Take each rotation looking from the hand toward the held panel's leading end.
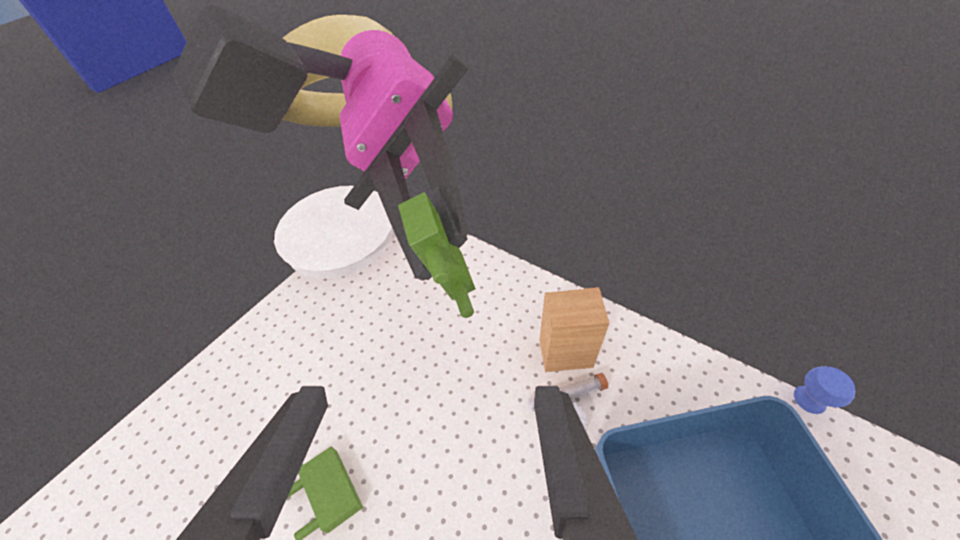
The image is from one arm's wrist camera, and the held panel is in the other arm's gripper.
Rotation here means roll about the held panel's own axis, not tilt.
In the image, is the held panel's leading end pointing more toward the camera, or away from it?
Toward

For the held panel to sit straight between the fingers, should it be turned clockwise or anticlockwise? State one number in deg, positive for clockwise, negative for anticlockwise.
26
